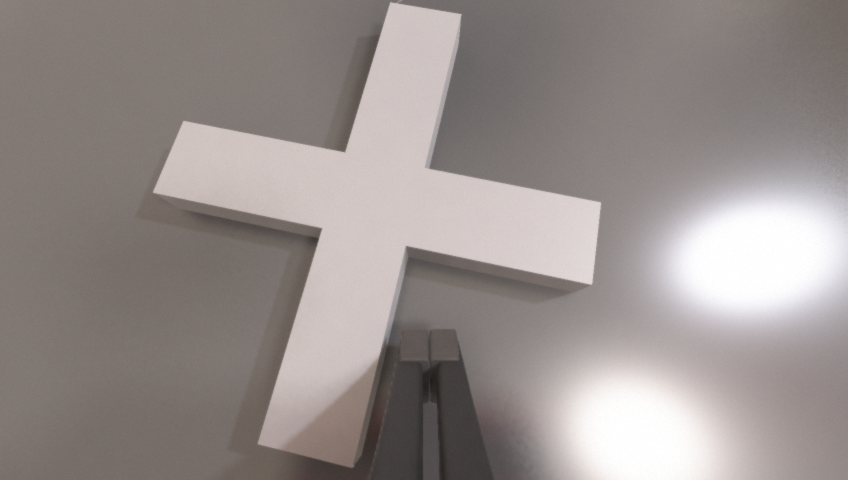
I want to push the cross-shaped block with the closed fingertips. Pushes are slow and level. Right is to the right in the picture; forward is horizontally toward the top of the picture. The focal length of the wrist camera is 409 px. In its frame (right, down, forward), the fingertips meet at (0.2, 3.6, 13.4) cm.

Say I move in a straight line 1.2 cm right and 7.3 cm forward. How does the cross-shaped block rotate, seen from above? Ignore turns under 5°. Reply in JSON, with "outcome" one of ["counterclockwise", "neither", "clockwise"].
{"outcome": "counterclockwise"}
